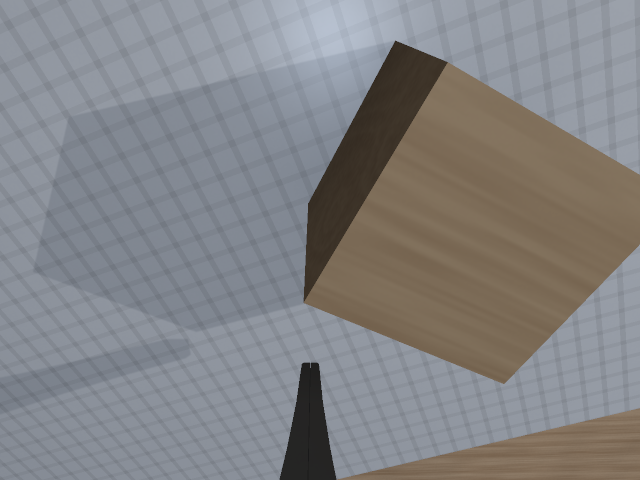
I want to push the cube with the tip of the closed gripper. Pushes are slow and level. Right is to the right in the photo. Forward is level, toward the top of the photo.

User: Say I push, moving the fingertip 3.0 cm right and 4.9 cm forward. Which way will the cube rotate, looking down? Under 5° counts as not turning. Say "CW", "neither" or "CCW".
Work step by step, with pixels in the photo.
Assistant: The push goes from [310, 371] to [419, 239].
In the photo, it goes mostly up.
The center of mass is at [446, 202].
The push's line passes through the center of mass.
Pushing up, through the center of mass, slides it with almost no turn.
Answer: neither

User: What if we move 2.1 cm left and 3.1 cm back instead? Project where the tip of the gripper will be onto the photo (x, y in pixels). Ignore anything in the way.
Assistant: [253, 434]

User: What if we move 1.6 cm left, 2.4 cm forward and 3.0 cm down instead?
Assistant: [265, 260]
